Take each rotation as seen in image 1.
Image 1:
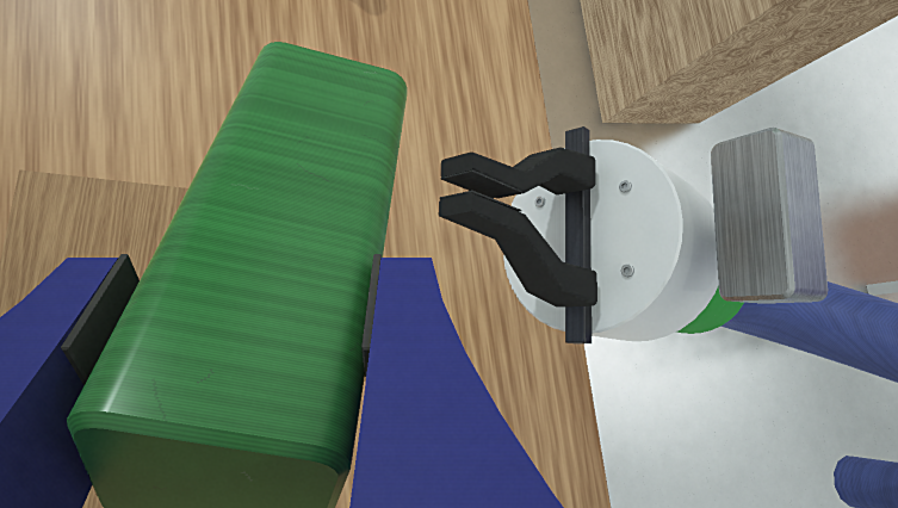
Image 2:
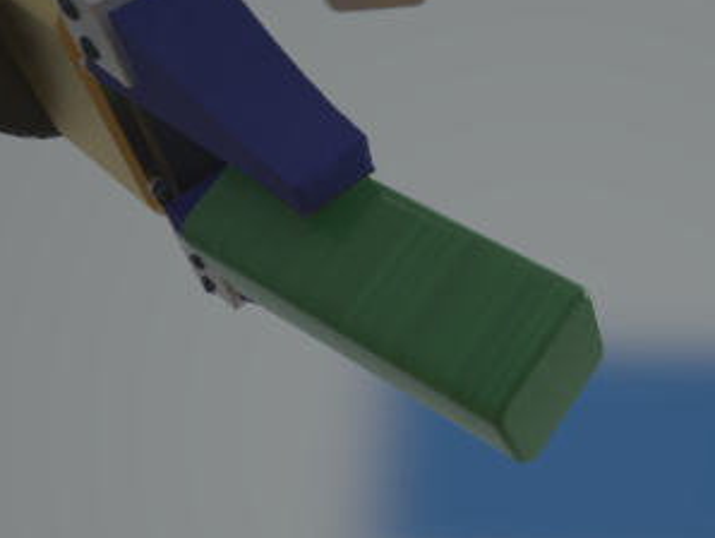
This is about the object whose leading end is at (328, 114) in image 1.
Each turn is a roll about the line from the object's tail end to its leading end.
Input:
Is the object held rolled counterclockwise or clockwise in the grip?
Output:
Clockwise
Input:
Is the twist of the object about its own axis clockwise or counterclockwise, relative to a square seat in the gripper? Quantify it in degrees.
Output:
Clockwise, 15°
